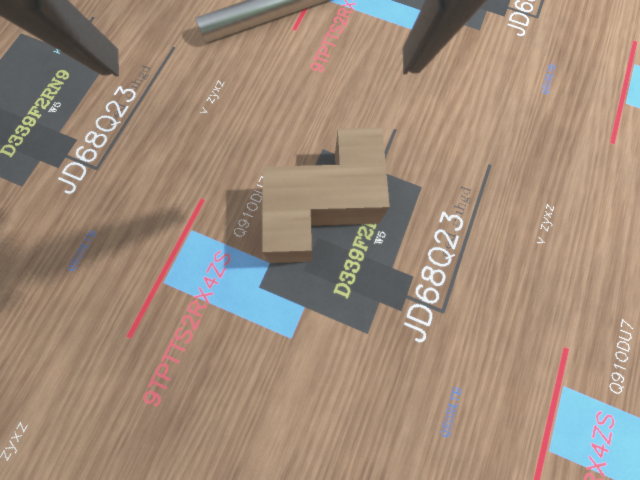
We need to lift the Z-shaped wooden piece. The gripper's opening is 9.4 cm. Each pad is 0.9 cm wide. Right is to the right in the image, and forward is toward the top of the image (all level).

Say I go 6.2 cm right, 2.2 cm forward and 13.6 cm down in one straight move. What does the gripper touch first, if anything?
The Z-shaped wooden piece
